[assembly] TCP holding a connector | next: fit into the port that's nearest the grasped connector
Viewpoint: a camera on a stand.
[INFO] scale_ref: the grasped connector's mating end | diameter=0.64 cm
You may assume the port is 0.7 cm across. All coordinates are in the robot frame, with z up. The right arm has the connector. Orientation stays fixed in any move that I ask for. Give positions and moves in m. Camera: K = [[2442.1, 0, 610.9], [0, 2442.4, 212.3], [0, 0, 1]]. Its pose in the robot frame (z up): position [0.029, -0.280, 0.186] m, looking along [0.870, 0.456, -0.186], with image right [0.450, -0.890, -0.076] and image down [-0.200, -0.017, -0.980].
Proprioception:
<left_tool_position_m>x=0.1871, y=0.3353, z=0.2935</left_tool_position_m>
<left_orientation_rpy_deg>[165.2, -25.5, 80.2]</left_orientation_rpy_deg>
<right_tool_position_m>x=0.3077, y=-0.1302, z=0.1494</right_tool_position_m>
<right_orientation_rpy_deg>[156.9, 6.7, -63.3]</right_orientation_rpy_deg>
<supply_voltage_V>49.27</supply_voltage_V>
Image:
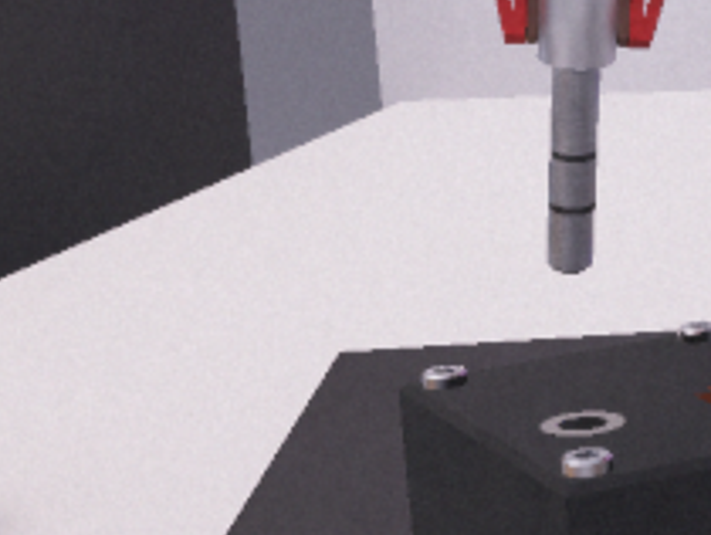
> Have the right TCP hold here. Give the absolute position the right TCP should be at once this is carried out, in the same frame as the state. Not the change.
x=0.3077, y=-0.1302, z=0.1494
